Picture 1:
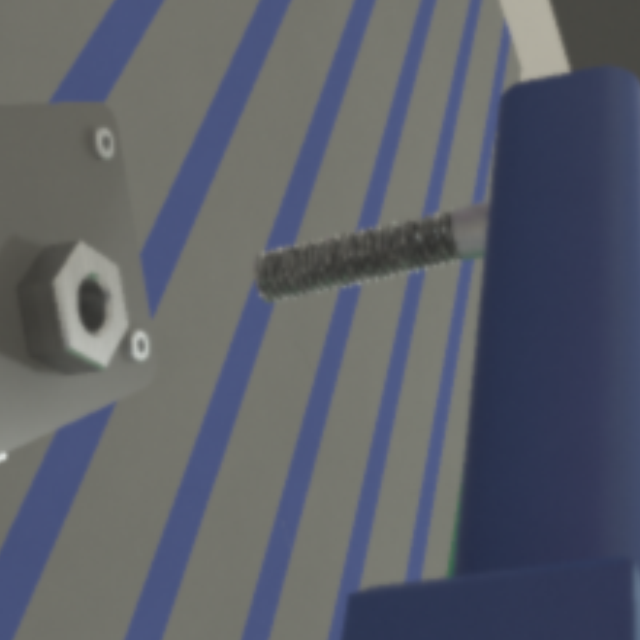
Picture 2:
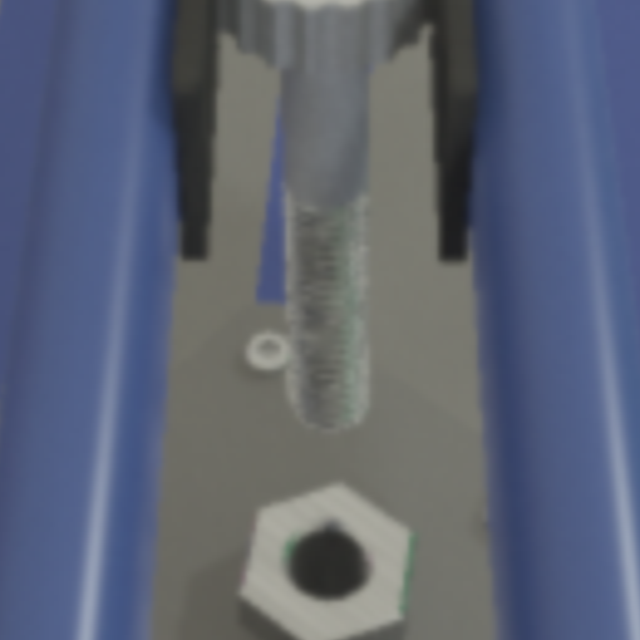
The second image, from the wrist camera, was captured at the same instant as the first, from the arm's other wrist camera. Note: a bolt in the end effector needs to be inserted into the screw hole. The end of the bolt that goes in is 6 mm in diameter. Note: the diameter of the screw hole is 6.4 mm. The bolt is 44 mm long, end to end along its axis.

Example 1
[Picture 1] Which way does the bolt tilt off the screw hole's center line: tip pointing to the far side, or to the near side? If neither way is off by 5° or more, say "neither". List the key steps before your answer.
If it were straight, the bolt would be seen about 65° from end-on
It's seen about 68° from end-on
Its rear end leans 68 - 65 = 3° to the far side, so its tip points to the near side
Answer: neither
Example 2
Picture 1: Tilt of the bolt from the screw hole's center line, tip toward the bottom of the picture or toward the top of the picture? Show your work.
Tip at (263, 278)
20 mm back along its center line: (435, 240)
If it were straight, that would be at (435, 251)
The difference has a component of 11.6 px toward the top of the picture
At about 9.27 px/mm, that's 11.6 / 9.27 = 1.3 mm
Its rear end leans asin(1.3 / 20) = 4° that way, so its tip points toward the bottom of the picture
Answer: down
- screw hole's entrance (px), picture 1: (95, 304)
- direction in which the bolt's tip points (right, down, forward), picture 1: [-0.96, 0.22, 0.14]
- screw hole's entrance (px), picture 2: (328, 559)
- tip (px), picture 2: (329, 402)
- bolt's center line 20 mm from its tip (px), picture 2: (326, 207)
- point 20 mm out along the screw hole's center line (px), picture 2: (329, 409)
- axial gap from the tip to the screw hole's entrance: 20.7 mm
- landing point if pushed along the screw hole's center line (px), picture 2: (328, 557)
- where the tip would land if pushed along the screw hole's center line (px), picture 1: (95, 303)
